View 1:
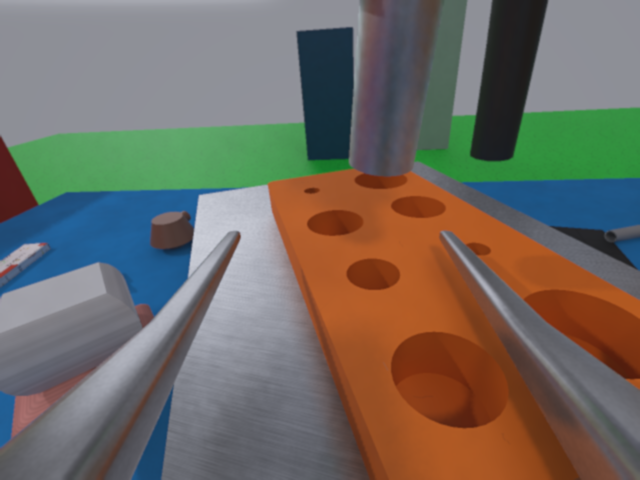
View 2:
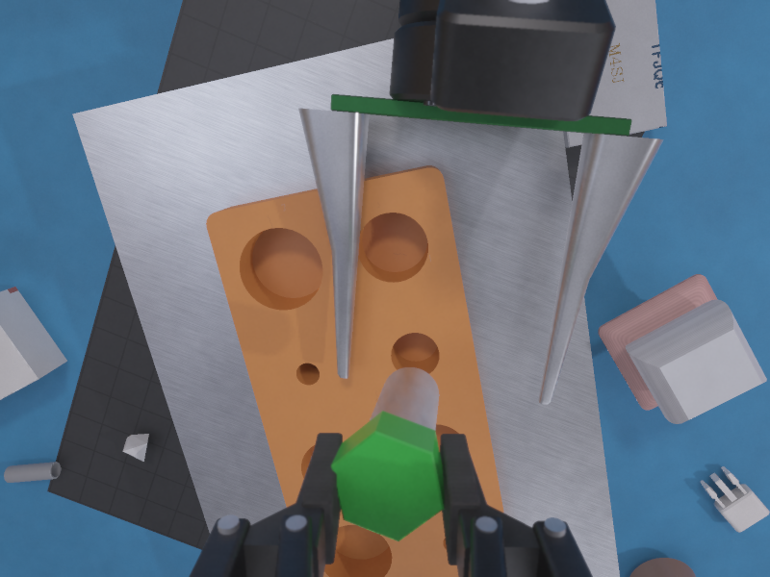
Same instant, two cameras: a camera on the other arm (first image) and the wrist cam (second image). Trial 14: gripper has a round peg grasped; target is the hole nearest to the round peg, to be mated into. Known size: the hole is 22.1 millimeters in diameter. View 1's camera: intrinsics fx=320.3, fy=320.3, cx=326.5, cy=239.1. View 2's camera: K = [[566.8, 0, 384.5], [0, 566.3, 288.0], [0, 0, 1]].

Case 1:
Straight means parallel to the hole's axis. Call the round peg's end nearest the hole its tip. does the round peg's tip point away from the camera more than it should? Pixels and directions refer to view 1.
yes

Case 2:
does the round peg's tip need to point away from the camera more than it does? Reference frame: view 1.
no

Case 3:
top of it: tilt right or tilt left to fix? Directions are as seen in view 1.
left

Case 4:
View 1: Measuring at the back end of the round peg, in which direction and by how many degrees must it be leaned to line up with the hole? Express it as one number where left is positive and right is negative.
+5°

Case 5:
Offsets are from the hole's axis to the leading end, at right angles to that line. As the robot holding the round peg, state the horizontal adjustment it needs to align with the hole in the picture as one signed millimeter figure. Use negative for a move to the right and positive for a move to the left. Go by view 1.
+2 mm

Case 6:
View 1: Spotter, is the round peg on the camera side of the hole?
Yes

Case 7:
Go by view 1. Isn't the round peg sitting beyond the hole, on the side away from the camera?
No
